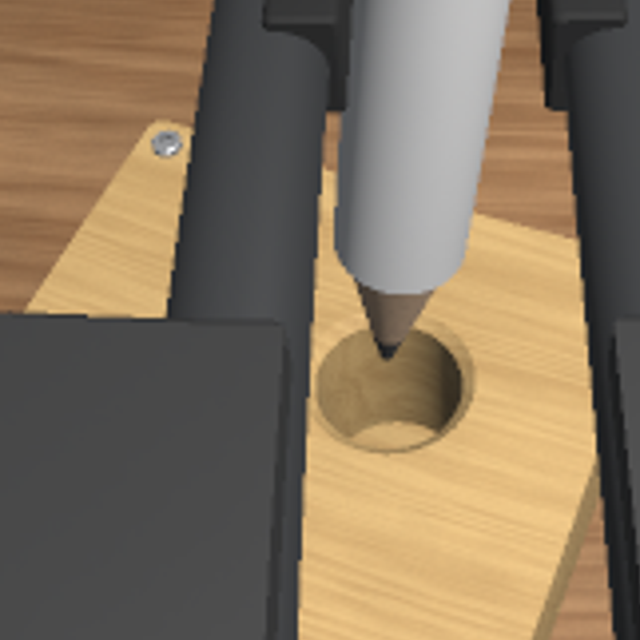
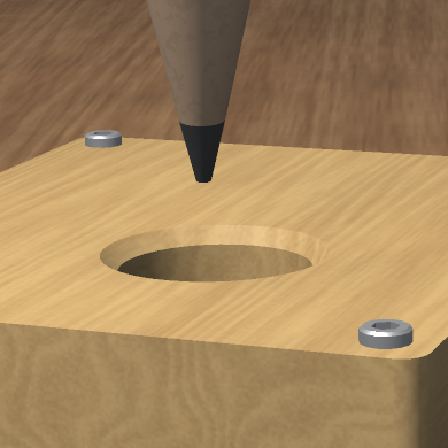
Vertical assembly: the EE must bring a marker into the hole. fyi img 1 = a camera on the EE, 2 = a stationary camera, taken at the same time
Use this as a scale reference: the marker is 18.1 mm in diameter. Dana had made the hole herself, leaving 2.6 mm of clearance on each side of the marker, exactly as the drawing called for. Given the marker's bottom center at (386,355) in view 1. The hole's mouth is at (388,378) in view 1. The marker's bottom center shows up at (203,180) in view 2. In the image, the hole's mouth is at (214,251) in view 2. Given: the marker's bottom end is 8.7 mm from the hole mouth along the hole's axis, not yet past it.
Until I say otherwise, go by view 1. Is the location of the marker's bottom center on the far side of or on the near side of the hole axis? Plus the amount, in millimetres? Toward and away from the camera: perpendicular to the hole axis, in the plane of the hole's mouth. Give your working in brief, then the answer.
View 1: bottom at (386,355), hole at (388,378)
View 2: bottom at (203,180), hole at (214,251)
Let g be the gap along the axis, d the offset away from view 1's camera, and s the offset to the right in view 1
s ≈ 0.0 mm
In view 1 it looks 3.5 mm out along the axis: 0.52 g + 0.86 d = 3.5
In view 2 it looks 8.4 mm out along the axis: 0.97 g + 0.01 d - 0.25 s = 8.4
Solving: g = 8.7 mm, d = -1.2 mm
Final answer: near side, 1.2 mm
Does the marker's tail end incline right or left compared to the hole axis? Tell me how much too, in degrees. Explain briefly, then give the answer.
Bottom at (386,355)
50 mm back along its center line: (411,143)
If it were straight, that would be at (369,144)
The difference has a component of 41.8 px right
At about 8.01 px/mm, that's 41.8 / 8.01 = 5.2 mm
Its tail end leans asin(5.2 / 50) = 6° that way, so its bottom points left
Final answer: right, 6°
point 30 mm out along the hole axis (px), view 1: (379,270)
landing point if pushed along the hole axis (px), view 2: (205,252)
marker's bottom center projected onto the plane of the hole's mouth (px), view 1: (388,384)
